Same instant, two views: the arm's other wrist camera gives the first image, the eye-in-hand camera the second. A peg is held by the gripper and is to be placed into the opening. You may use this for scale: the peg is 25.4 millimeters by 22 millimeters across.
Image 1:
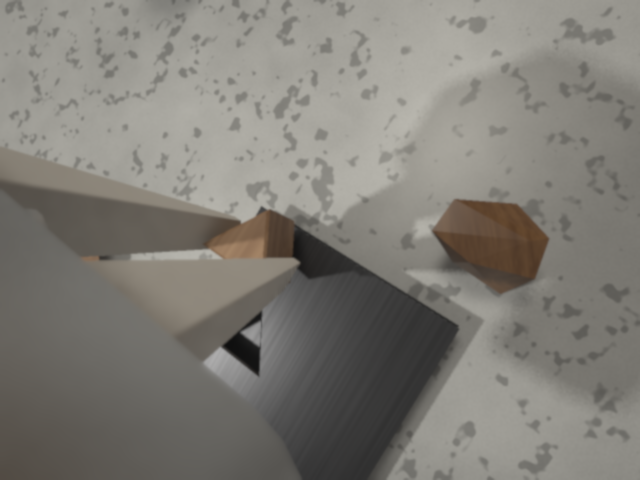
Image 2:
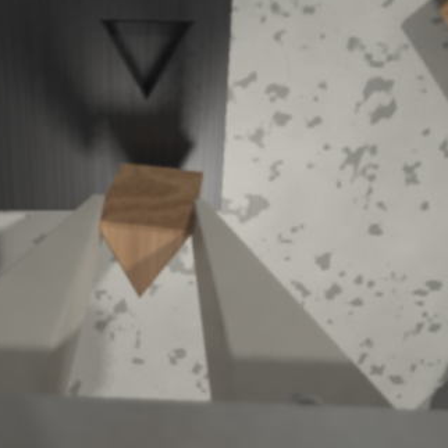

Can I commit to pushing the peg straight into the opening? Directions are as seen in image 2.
No. Tilt the peg's tail end 9.0° right and 2.5° to the near side, pivoting on its tip. Roll it 2.5° counterclockwise, as seen from its tail end. Move the peg 2.6 mm left and 42.6 mm to the near side. Then push it straight in.
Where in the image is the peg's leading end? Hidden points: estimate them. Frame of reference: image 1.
(275, 250)
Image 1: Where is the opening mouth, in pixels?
(243, 341)
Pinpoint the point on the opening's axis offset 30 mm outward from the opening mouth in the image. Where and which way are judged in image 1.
(203, 353)
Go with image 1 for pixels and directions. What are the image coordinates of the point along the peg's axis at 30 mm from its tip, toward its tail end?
(252, 247)
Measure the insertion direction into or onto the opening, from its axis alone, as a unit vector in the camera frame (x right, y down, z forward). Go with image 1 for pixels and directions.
[0.28, 0.11, 0.95]
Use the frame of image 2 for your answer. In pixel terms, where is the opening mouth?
(147, 48)
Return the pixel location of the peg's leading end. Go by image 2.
(161, 187)
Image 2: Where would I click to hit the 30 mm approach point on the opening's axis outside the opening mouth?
(147, 66)
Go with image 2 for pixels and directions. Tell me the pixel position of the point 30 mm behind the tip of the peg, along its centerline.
(146, 235)
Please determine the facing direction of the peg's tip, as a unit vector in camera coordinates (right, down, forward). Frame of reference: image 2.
[0.11, -0.37, 0.92]
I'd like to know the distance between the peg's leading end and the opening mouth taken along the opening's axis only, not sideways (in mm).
8.2 mm
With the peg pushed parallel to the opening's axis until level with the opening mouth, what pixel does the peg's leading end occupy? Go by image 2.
(160, 178)
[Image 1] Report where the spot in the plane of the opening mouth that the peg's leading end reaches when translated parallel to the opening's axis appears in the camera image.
(283, 252)
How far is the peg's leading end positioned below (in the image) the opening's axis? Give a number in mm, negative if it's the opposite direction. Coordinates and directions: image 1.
-36.9
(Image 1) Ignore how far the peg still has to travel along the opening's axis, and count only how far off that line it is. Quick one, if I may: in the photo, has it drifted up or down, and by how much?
Up, 36.9 mm
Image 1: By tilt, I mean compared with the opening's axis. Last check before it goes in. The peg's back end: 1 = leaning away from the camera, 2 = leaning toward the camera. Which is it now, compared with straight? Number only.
2
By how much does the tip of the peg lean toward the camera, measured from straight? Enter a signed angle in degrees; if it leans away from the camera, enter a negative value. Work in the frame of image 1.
-8.9°
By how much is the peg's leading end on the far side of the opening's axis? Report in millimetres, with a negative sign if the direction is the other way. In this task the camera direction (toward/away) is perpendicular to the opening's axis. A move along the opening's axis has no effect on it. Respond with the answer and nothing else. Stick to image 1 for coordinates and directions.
-21.3
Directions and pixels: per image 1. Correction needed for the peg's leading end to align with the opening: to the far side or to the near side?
far side
